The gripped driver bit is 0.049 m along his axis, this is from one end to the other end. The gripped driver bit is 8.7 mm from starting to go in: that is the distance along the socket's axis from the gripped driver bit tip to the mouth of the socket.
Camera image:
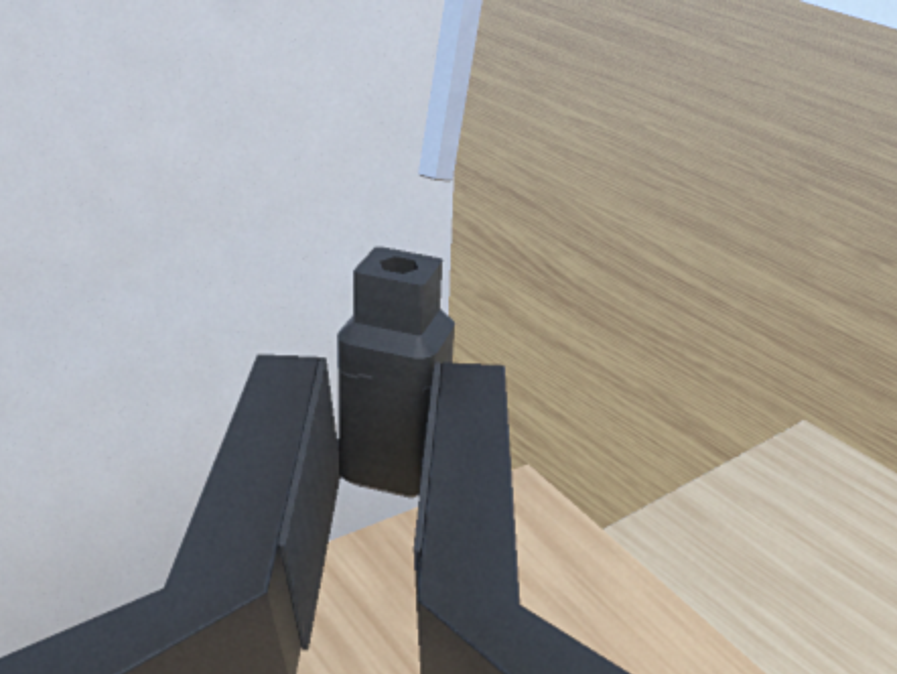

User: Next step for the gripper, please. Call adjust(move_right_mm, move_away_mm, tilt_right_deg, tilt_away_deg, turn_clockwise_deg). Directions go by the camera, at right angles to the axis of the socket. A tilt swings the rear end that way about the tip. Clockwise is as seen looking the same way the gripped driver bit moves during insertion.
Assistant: adjust(-2.9, 0.9, -7, -12, -14)
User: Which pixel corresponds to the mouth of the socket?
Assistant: (399, 265)
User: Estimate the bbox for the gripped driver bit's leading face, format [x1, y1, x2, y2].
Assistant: [417, 173, 452, 182]
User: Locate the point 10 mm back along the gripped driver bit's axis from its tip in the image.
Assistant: (454, 54)
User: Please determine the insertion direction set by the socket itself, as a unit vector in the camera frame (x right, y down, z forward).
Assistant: [-0.09, 0.80, 0.59]
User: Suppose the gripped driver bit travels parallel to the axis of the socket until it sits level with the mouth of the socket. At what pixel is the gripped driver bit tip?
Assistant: (430, 271)
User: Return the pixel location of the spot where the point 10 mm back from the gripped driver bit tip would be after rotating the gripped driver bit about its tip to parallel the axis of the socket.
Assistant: (440, 56)
